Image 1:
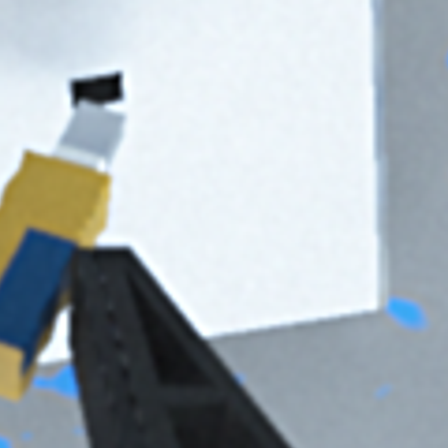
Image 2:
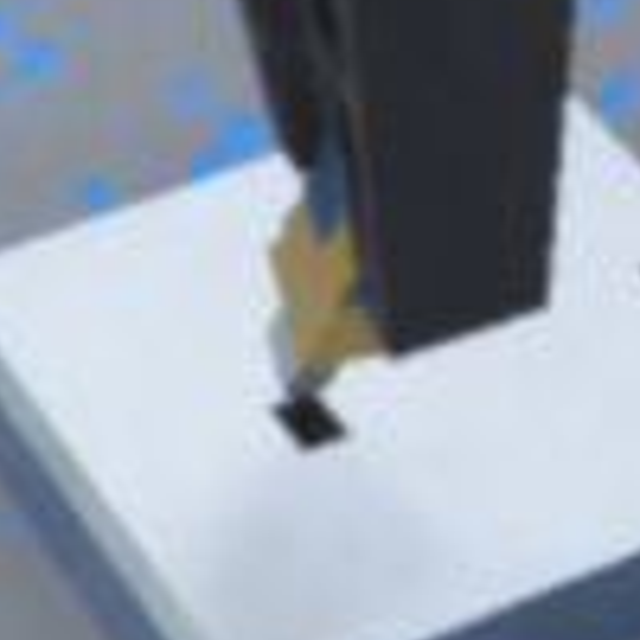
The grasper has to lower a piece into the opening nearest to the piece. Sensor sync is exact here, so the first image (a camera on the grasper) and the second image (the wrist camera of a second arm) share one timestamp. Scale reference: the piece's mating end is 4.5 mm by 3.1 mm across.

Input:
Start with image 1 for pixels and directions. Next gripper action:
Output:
Tilt the piece's tail end 28.1° to the right, pivoting on its tip. Roll it 10.9° anticlockwise, as seen from its tail end. Move the piece 1 mm away from the viewer. Then slide it straight in.

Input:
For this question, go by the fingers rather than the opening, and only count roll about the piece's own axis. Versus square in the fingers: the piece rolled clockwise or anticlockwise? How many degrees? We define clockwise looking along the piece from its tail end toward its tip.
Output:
Anticlockwise, 1.4°
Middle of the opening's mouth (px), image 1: (97, 91)
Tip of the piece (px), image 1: (102, 118)
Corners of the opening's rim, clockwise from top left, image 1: (67, 80), (122, 70), (125, 102), (72, 111)
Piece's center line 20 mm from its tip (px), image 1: (25, 265)
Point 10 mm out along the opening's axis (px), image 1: (114, 154)
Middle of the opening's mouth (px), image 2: (309, 421)
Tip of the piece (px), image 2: (295, 363)
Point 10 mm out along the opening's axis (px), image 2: (308, 306)
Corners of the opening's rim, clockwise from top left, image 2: (266, 407), (314, 389), (352, 435), (303, 454)
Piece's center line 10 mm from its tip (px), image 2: (333, 299)
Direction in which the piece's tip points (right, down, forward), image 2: [-0.20, 0.28, 0.94]
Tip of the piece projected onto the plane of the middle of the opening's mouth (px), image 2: (296, 430)
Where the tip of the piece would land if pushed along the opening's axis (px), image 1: (92, 81)
